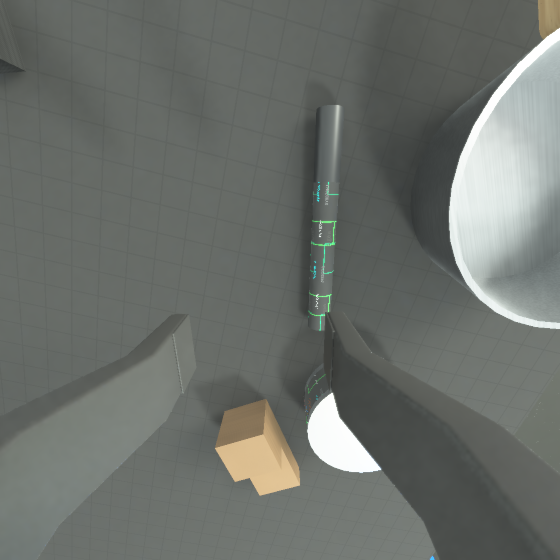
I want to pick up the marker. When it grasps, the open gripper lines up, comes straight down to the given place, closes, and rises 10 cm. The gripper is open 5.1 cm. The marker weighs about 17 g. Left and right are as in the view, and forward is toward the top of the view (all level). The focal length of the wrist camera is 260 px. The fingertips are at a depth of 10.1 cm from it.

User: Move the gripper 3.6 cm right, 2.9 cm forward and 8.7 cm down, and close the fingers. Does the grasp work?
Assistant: Yes

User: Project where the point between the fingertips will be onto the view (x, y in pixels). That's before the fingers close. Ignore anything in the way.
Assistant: (322, 234)

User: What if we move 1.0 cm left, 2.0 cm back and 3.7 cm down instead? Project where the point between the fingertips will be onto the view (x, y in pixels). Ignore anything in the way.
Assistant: (246, 337)

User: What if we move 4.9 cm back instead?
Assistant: (261, 437)

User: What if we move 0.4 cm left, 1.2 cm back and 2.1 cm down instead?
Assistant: (255, 340)

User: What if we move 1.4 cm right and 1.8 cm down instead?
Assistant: (292, 319)

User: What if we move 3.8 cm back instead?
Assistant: (260, 418)

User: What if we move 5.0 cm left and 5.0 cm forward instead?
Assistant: (103, 206)

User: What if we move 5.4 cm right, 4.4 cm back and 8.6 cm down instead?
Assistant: (341, 332)

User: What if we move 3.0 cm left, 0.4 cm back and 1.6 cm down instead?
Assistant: (194, 328)
